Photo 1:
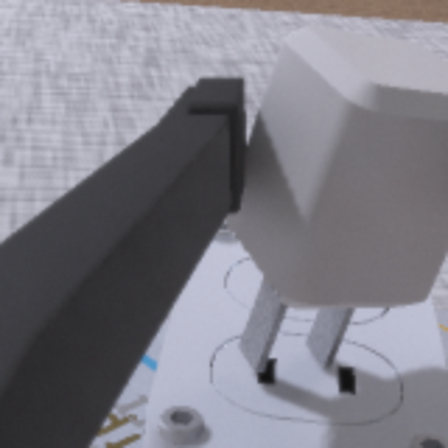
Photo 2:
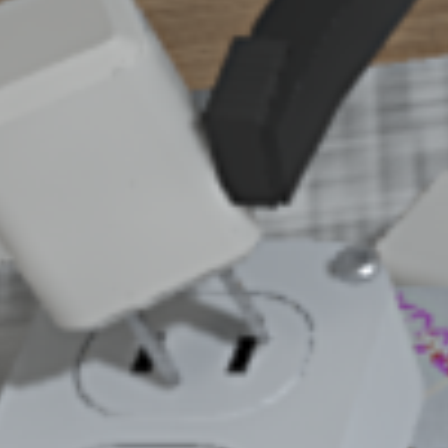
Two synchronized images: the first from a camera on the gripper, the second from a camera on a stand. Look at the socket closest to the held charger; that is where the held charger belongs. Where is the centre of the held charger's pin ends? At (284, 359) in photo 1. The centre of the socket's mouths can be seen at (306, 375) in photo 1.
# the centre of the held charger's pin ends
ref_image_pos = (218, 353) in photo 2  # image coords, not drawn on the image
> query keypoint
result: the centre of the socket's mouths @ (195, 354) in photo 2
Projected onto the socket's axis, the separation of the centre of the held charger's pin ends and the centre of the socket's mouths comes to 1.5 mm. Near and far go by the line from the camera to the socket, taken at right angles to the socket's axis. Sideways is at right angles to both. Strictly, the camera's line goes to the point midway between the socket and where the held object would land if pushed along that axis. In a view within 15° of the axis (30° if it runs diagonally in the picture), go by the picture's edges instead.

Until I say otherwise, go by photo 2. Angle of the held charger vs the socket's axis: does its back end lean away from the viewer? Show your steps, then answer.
Tip at (218, 353)
50 mm back along its center line: (26, 55)
If it were straight, that would be at (100, 62)
The difference has a component of 33.5 px away from the viewer
At about 5.0 px/mm, that's 33.5 / 5.0 = 6.7 mm
Its back end leans asin(6.7 / 50) = 8° that way, so its tip points toward the viewer
=> Yes
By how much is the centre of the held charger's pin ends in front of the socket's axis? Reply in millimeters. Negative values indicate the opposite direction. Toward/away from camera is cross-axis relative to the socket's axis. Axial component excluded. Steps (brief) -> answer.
Photo 2: tip at (218, 353), socket at (195, 354)
Photo 1: tip at (284, 359), socket at (306, 375)
Let g be the gap along the axis, d the offset away from photo 2's camera, and s the offset to the right in photo 2
s ≈ 2.7 mm
In photo 2 it looks -0.9 mm out along the axis: 0.75 g + 0.66 d = -0.9
In photo 1 it looks 1.8 mm out along the axis: 0.84 g - 0.45 d - 0.3 s = 1.8
Solving: g = 1.5 mm, d = -3.0 mm
=> 3.0
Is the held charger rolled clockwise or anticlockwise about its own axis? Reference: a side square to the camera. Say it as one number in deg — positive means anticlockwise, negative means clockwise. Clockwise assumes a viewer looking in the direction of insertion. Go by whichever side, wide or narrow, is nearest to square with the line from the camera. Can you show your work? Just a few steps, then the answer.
Across its tip, its midline runs from (167, 376) to (268, 329)
Square to the camera, that would run from (169, 379) to (266, 327)
So it's rolled about 6° clockwise
=> -6
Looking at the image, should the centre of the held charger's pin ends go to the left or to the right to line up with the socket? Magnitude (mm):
Left, 2.7 mm
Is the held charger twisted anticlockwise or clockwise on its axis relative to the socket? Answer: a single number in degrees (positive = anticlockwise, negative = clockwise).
29
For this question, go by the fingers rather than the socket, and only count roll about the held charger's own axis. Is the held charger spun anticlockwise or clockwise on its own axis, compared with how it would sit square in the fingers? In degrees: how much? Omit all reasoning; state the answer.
Anticlockwise, 29°
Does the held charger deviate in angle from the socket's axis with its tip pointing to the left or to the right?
Right
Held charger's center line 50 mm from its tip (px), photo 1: (393, 78)
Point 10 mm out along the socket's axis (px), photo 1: (315, 319)
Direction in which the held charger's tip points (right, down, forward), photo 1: [-0.32, 0.88, 0.34]
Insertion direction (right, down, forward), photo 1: [-0.13, 0.94, 0.31]
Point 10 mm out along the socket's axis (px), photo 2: (173, 301)
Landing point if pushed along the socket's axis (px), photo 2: (221, 361)
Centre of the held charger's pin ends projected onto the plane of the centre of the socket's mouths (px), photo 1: (283, 368)
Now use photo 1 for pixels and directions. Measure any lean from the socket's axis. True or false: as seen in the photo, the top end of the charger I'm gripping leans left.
False
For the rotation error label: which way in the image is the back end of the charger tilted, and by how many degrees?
Right, 12°
